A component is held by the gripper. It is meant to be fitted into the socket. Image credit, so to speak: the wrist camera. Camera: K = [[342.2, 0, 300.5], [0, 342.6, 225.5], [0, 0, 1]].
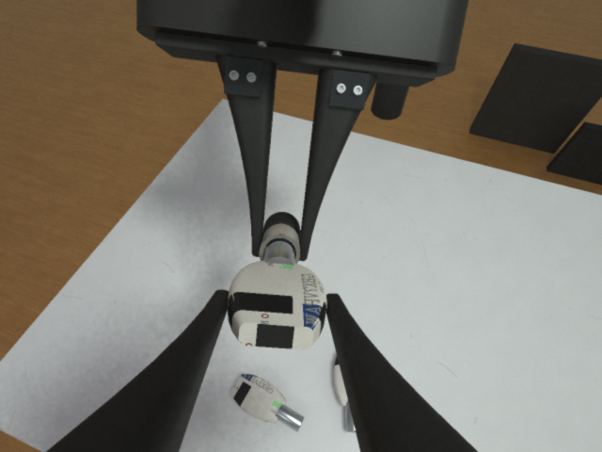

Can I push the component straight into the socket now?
Yes. It's lined up and straight, so guide it straight in.

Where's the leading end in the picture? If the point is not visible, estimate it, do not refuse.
(279,254)

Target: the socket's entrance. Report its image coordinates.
(279,254)

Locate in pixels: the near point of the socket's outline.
(281,238)

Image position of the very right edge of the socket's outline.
(296,255)

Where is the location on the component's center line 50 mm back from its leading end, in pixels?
(277,296)

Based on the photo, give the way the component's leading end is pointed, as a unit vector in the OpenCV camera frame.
[-0.05, -0.22, 0.97]

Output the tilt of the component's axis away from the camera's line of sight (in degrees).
18°

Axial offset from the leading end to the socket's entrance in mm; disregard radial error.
1.1 mm

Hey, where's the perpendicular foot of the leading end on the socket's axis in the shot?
(279,254)

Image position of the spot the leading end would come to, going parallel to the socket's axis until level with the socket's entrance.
(279,254)

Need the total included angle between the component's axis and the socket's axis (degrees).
1°
